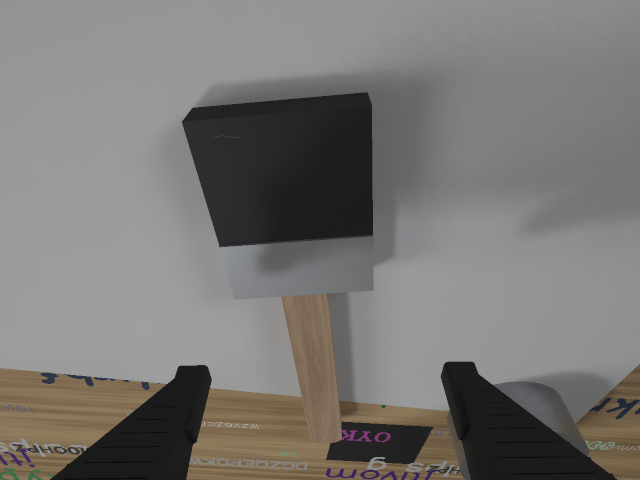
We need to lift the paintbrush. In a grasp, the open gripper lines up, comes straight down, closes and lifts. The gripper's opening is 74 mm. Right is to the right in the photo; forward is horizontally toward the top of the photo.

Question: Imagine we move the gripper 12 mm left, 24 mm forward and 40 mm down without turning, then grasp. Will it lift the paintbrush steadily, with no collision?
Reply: Yes.
